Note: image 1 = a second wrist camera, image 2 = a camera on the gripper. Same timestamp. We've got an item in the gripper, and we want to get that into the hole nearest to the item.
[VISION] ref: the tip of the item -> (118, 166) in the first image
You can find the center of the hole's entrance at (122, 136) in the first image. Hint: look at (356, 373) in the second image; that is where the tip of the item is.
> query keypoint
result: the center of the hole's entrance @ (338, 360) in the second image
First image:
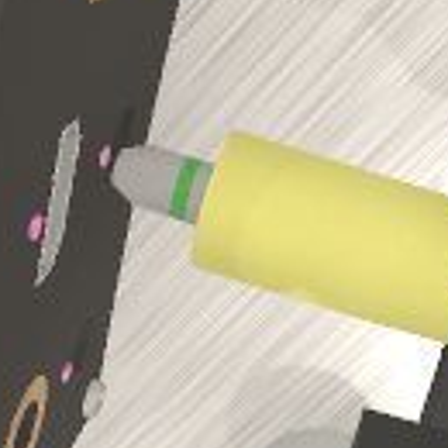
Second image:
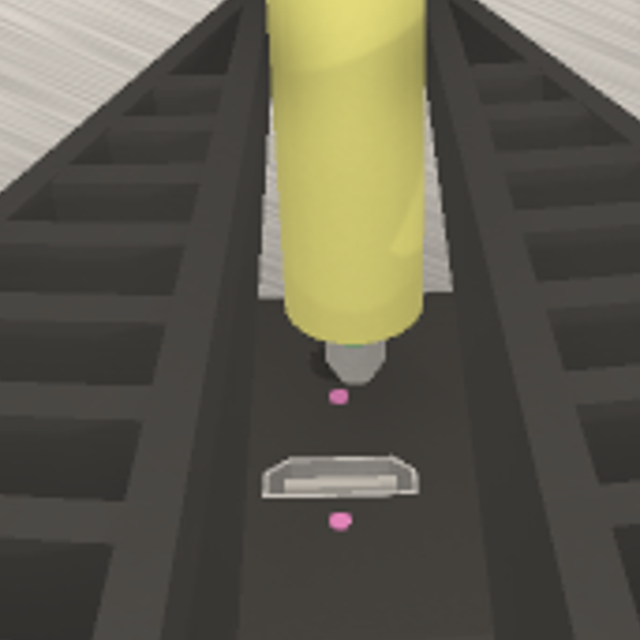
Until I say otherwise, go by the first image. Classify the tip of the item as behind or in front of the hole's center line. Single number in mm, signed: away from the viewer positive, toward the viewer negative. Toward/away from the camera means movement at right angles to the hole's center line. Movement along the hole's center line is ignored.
-2.4
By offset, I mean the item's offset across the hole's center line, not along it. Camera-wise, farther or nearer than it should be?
Nearer
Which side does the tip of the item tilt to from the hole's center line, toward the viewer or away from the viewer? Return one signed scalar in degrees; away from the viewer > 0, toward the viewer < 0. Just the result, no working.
0
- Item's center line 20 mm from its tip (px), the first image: (306, 227)
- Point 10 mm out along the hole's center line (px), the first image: (213, 165)
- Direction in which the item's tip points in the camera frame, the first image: [-0.95, -0.30, -0.07]
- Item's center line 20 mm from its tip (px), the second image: (352, 225)
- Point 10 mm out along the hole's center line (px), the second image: (335, 291)
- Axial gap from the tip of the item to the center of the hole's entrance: 1.1 mm
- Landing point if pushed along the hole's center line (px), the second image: (356, 380)
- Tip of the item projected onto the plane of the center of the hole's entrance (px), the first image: (108, 163)
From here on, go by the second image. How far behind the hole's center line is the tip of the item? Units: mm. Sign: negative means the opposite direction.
-3.4
